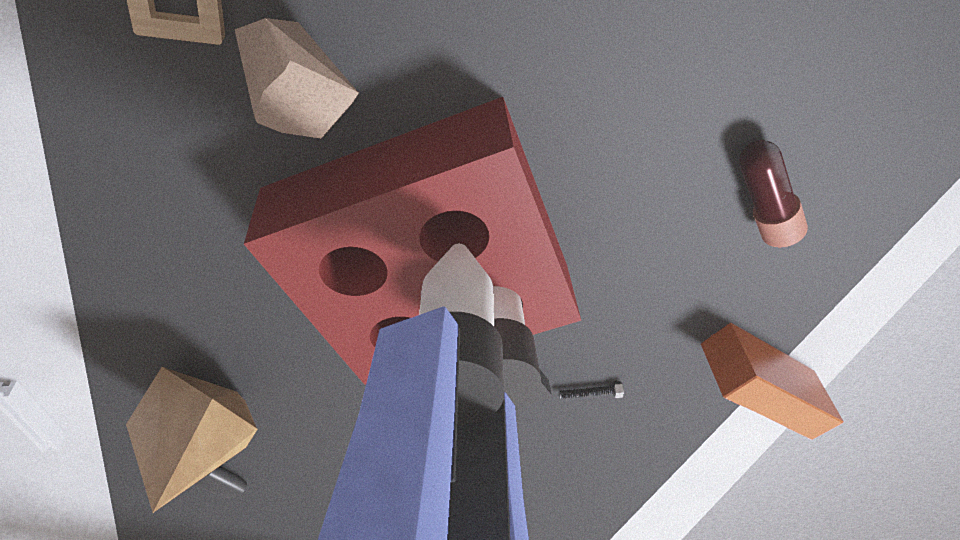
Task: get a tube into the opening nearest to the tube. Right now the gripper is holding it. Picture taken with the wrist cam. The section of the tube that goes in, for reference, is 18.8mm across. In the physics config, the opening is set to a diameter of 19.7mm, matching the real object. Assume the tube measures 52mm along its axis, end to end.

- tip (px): [459, 250]
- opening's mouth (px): [454, 238]
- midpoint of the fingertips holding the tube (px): [451, 370]
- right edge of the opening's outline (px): [489, 235]
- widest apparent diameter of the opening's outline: 70 px
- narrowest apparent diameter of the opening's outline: 53 px
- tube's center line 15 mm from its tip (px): [457, 284]
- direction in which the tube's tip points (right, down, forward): [0.00, -0.64, 0.77]
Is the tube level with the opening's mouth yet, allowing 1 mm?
yes
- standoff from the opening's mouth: 0.4 mm
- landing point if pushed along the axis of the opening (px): [459, 249]
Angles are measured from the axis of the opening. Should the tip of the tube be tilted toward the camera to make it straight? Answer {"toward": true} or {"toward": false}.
{"toward": true}
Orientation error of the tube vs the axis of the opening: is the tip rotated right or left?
right
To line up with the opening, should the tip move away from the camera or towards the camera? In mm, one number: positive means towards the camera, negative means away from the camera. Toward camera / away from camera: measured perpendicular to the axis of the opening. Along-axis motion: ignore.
4.2
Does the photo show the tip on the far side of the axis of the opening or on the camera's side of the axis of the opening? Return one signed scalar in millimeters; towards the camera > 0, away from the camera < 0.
-4.2
